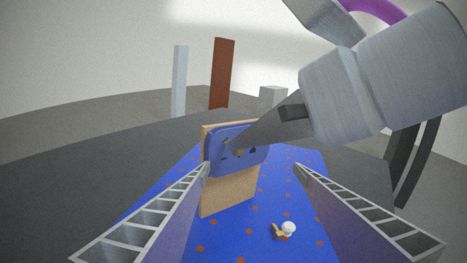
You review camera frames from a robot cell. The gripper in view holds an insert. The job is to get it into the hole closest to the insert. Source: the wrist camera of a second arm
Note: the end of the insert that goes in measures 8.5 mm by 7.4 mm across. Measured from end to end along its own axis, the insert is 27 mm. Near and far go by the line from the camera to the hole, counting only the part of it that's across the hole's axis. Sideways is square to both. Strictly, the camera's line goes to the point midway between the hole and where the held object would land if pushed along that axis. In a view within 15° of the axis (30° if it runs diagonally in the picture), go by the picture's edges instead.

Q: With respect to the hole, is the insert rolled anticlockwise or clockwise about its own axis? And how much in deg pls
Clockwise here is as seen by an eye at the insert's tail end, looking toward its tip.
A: Hard to tell from this view: somewhere between 39° clockwise and 6° anticlockwise. A closer look or another angle would help.

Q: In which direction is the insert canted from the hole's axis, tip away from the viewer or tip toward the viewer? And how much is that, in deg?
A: 0°

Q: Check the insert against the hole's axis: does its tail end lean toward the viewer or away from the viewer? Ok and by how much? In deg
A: 0°

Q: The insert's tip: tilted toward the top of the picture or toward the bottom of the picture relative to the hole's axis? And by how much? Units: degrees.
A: 0°

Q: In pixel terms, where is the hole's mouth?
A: (225, 141)

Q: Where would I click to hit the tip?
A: (226, 141)

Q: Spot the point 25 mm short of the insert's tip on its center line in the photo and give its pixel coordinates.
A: (239, 150)

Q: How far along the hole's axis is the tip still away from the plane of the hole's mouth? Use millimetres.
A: 2 mm

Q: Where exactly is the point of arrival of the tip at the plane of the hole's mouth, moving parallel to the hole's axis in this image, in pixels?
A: (225, 141)
